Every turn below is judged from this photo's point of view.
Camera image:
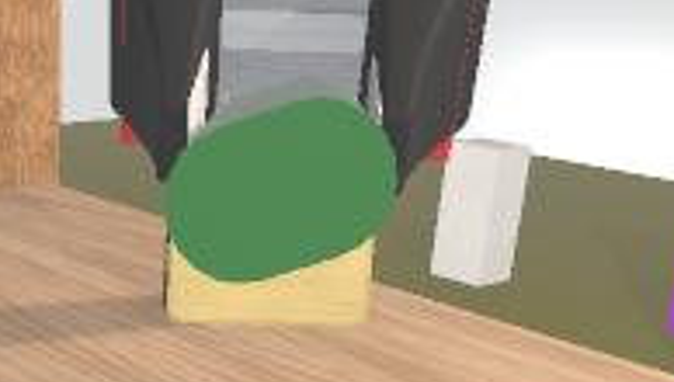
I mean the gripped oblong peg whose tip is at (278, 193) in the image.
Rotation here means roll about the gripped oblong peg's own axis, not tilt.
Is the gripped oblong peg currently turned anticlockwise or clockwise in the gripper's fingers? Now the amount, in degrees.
21° anticlockwise
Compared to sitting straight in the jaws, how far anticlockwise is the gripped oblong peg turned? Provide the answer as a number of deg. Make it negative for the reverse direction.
+21
